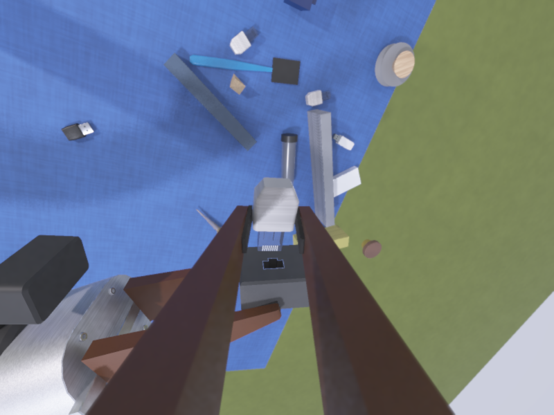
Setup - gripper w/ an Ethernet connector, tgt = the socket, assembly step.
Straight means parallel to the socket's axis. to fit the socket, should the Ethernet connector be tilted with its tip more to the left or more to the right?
right
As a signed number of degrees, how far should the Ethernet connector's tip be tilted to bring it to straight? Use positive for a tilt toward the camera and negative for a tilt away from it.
+7°
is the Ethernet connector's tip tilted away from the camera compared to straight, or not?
yes
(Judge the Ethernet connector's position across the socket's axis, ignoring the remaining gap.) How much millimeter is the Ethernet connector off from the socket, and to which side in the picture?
2.6 mm to the left
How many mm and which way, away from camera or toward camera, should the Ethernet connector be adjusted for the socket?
13.9 mm away from the camera.
